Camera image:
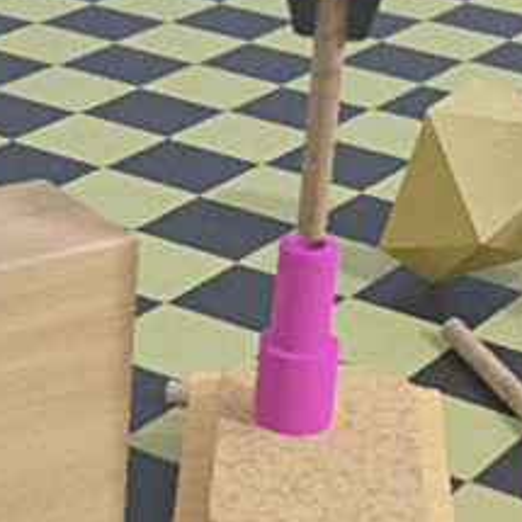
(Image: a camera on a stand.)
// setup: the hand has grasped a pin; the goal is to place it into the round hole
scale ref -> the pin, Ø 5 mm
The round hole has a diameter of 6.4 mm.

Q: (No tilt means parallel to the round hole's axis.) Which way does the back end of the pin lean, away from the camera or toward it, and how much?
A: Toward the camera, 21.2 degrees.
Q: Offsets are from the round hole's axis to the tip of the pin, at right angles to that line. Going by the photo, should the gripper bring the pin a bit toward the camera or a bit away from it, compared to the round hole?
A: A bit away from the camera, 2.2 mm.
